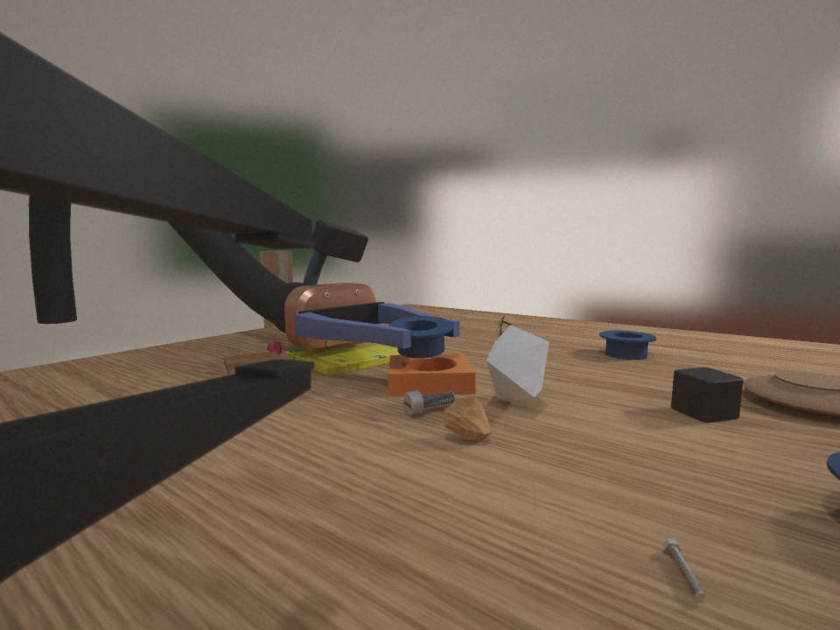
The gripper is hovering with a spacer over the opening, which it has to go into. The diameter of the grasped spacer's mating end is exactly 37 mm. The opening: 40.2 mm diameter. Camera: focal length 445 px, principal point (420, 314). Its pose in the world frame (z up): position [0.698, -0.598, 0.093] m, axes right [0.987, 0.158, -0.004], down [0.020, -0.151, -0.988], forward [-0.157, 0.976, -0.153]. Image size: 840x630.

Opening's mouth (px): (429, 363)
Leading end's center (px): (421, 349)
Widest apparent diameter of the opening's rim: 52 px
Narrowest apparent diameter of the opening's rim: 13 px
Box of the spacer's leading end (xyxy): [397, 341, 444, 358]
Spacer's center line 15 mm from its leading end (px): (420, 331)
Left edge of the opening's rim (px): (403, 363)
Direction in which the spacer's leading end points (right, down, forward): [0.03, 0.96, 0.28]
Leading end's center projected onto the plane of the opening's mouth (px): (421, 361)
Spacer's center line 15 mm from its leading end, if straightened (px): (421, 330)

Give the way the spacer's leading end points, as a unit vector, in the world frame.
[0.01, 0.14, -0.99]

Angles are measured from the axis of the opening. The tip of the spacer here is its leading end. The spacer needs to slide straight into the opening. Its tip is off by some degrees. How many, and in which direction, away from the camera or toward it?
7.7 degrees, away from the camera.

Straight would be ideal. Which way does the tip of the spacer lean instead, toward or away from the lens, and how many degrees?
Away from the lens, 7.7°

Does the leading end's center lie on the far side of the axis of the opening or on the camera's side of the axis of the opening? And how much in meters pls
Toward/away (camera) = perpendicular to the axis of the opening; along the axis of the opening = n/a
Hard to tell from this view: somewhere between 0.003 m to the camera's side and 0.010 m to the far side. I'd look again from closer, or from another side.

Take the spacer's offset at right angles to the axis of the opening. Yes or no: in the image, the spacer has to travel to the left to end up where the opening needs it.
No

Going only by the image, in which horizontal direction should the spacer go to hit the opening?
Rightward

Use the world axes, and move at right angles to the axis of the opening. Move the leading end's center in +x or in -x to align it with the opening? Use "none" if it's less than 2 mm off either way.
+x

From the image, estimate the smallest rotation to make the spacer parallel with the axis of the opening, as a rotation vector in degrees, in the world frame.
[-8, 0, 0]
